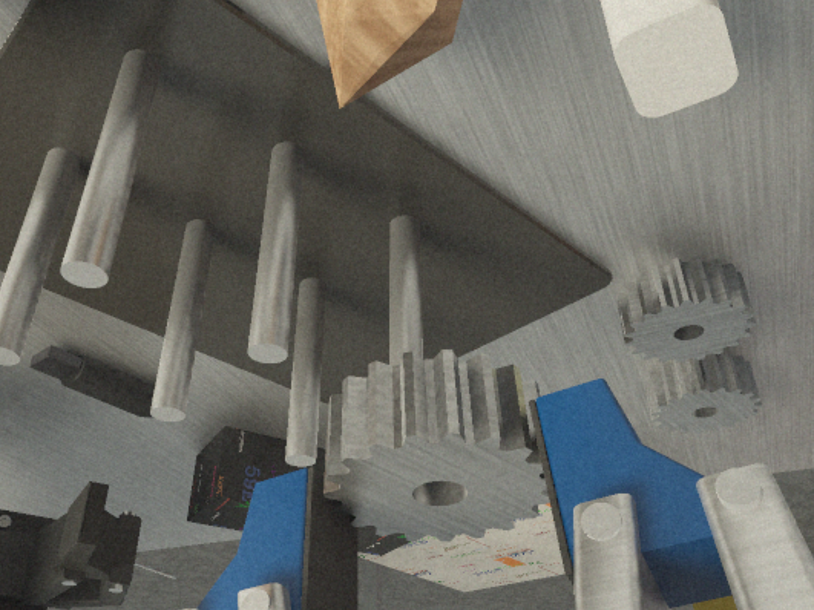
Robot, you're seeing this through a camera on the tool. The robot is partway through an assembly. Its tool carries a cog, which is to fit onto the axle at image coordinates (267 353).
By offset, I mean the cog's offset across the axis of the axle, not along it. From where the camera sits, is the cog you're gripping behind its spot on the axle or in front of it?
In front
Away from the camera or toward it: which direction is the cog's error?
Toward the camera.
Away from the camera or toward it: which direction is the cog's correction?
Away from the camera.
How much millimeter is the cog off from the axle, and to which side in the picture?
29.7 mm to the right
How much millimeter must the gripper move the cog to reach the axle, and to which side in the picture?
29.7 mm to the left
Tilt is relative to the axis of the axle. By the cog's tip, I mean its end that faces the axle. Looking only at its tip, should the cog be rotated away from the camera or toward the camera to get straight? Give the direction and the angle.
Toward the camera, 6.7°
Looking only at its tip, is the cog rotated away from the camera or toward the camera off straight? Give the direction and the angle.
Away from the camera, 6.7°
